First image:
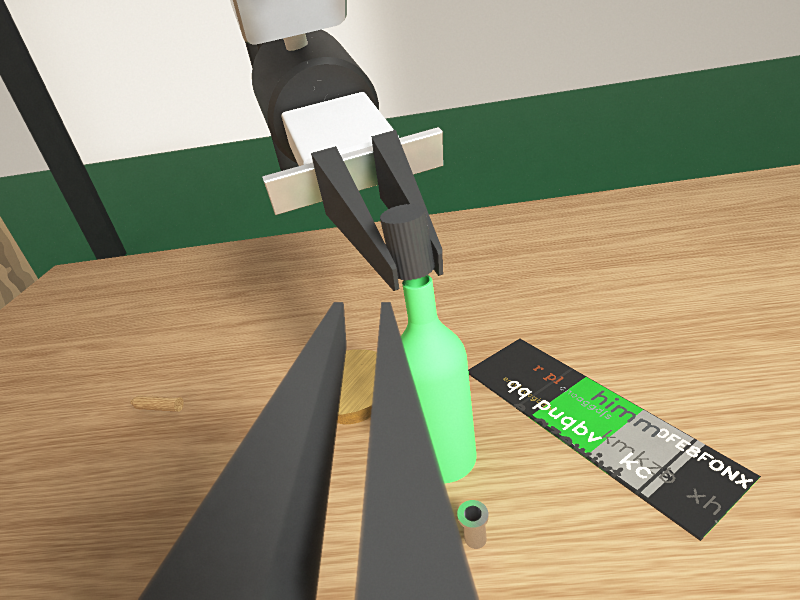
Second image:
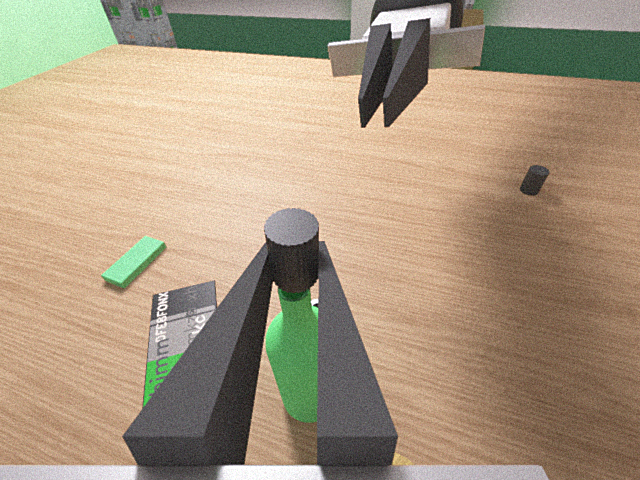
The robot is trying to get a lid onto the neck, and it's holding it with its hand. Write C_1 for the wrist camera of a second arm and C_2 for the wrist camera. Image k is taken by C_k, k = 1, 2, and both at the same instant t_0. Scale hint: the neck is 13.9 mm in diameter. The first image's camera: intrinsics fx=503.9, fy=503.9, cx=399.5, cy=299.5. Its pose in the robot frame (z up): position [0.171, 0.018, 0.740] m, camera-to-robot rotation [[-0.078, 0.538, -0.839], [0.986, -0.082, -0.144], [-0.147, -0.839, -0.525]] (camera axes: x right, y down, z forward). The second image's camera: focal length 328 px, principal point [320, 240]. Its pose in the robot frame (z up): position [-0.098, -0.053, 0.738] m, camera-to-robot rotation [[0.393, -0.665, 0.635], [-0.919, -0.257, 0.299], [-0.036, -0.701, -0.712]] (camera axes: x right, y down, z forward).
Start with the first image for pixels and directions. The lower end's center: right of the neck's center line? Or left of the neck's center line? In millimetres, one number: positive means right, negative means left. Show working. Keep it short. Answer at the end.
Lower end at [413, 268], neck at [417, 280]
Gap along the axis ≈ 7.5 mm
Pushed straight on, it lands at [415, 283]
Its miss has a component of 2.0 px left
Scale that way ≈ 2.2 px/mm
Offset = 2.0 / 2.2 = 0.9 mm
Answer: -0.9
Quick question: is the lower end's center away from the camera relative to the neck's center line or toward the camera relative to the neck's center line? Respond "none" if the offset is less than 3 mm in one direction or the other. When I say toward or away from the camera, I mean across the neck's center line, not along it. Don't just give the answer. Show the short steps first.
The first image: lower end at [413, 268], neck at [417, 280]
The second image: lower end at [295, 273], neck at [293, 287]
Let g be the gap along the axis, d the offset away from the first image's camera, and s the offset to the right in the first image
s ≈ -0.9 mm
In the first image it looks 5.6 mm out along the axis: 0.87 g + 0.5 d = 5.6
In the second image it looks 5.5 mm out along the axis: 0.6 g - 0.72 d + 0.35 s = 5.5
Solving: g = 7.5 mm, d = -1.8 mm
Answer: none
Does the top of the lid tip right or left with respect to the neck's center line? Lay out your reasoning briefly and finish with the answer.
Lower end at [413, 268]
20 mm back along its center line: [405, 228]
If it were straight, that would be at [406, 227]
The difference has a component of 1.6 px left
At about 2.35 px/mm, that's 1.6 / 2.35 = 0.7 mm
Its top leans asin(0.7 / 20) = 2° that way, so its lower end points right
Answer: left
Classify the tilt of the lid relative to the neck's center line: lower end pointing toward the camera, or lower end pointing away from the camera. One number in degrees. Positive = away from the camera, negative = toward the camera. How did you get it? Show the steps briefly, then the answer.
If it were straight, the lid would be seen about 62° from end-on
It's seen about 61° from end-on
Its top leans 62 - 61 = 1° toward the camera, so its lower end points away from the camera
Answer: 1
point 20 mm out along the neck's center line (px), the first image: [411, 241]
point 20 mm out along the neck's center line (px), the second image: [288, 256]
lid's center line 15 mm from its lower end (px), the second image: [293, 248]
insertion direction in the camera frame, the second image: [0.04, 0.70, 0.71]
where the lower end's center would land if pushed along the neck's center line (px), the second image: [297, 284]
